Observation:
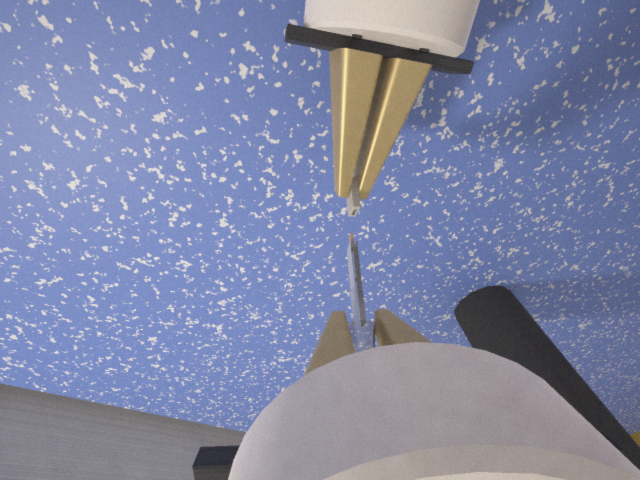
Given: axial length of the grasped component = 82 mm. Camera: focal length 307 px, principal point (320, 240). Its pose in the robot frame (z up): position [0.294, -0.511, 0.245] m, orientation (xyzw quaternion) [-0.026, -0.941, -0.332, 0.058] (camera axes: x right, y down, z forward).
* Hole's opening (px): (354, 212)
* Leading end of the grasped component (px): (350, 235)
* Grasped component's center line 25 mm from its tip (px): (354, 274)
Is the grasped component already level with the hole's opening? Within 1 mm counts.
No
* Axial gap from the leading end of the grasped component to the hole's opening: 14.7 mm
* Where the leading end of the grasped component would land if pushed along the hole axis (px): (348, 214)
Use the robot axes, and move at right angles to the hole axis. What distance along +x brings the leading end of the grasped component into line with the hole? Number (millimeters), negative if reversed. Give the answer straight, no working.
-3.1
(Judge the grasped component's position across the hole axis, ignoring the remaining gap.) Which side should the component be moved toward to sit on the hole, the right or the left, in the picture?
right
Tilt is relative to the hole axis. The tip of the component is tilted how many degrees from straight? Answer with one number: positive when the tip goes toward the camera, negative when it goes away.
-3°
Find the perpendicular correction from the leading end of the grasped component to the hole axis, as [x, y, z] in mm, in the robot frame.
[-3.1, -2.3, 1.2]
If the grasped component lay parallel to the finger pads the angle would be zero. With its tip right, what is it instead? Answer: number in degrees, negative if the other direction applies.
0
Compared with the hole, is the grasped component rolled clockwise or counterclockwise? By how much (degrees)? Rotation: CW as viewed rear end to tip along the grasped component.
Hard to tell from this view: somewhere between 5° clockwise and 32° counterclockwise. A closer look or another angle would help.
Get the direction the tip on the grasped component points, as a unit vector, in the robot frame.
[-0.09, -0.33, -0.94]
